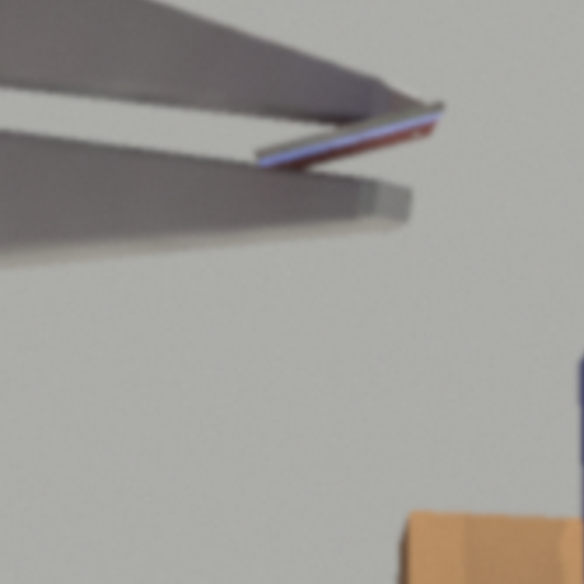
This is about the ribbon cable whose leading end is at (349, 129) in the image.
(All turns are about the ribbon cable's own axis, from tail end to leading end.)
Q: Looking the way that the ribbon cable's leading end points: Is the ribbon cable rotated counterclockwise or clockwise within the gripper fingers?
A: Clockwise

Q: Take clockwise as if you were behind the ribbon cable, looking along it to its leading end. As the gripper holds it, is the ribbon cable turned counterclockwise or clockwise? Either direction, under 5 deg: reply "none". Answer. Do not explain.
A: Clockwise

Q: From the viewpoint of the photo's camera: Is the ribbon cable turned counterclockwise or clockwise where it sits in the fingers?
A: Counterclockwise

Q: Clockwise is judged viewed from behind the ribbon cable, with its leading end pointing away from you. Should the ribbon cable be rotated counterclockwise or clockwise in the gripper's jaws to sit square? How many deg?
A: 23 deg counterclockwise
